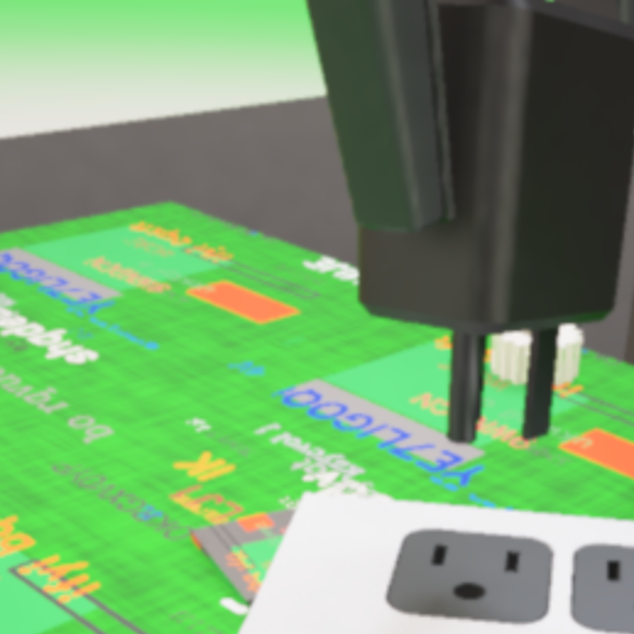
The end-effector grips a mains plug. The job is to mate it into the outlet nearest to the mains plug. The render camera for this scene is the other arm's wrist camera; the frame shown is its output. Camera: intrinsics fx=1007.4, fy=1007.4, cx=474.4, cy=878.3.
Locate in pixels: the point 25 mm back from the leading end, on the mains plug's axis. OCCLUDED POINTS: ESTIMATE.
(496, 245)
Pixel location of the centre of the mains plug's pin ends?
(482, 435)
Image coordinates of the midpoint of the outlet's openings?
(472, 573)
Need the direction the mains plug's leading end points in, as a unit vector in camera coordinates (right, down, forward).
[-0.07, 0.81, 0.58]
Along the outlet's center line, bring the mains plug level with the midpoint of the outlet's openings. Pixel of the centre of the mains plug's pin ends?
(476, 570)
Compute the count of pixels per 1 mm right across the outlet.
5.9
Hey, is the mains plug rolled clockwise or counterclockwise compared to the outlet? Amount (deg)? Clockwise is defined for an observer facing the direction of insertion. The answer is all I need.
29° clockwise
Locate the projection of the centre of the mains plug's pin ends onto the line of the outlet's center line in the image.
(479, 438)
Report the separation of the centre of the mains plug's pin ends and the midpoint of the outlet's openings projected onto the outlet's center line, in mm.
23
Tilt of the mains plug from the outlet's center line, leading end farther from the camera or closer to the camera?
closer
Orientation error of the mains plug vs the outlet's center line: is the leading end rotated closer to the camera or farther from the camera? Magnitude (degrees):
11° closer
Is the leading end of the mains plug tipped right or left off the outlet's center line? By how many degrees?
1° left
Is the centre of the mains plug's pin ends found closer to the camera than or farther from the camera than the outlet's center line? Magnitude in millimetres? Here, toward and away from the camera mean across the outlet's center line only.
1 mm farther
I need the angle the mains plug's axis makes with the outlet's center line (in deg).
11
